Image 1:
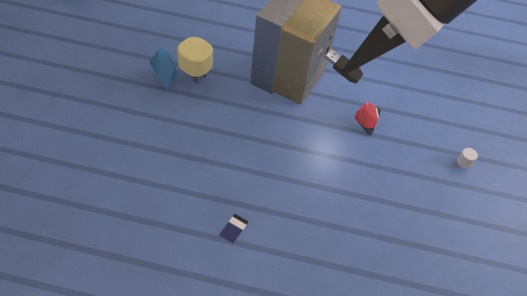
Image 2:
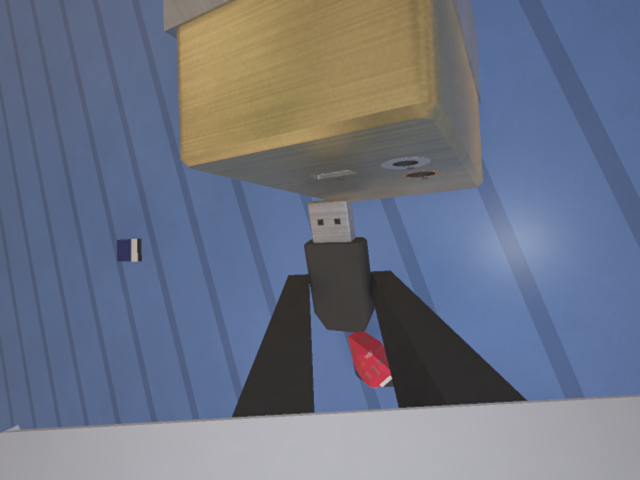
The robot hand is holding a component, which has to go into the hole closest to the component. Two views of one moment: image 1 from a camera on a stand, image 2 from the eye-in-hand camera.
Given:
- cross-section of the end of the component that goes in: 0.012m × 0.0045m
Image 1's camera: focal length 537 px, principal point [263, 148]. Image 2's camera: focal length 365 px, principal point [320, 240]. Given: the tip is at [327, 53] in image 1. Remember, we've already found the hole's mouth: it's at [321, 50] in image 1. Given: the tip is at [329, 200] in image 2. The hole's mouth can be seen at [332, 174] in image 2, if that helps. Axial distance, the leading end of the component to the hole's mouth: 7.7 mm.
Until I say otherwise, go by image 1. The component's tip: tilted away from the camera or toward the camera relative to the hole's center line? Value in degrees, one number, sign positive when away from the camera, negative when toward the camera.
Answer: -10
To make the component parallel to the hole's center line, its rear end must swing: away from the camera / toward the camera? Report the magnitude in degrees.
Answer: toward, 10 degrees
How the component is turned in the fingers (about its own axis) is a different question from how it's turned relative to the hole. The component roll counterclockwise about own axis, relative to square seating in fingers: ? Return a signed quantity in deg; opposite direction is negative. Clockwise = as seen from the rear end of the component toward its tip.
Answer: 26
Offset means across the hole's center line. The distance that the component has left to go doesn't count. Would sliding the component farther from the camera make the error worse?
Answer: No
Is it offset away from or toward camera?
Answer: Toward
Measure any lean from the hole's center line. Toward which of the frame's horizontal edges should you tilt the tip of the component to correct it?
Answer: Toward the bottom edge
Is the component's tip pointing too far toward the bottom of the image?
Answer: No
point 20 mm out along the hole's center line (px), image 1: [339, 58]
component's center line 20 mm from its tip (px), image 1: [343, 65]
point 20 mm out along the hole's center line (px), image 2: [335, 243]
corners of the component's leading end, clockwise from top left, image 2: [307, 203], [313, 200], [351, 197], [346, 200]
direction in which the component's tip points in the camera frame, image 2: [-0.14, -0.96, -0.25]
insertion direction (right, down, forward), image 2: [-0.04, -1.00, 0.03]
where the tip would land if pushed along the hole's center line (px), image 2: [328, 174]
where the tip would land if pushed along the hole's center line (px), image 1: [320, 50]
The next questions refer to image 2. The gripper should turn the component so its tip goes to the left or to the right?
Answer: So the tip goes to the right.
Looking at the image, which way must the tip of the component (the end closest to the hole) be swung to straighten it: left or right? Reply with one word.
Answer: right
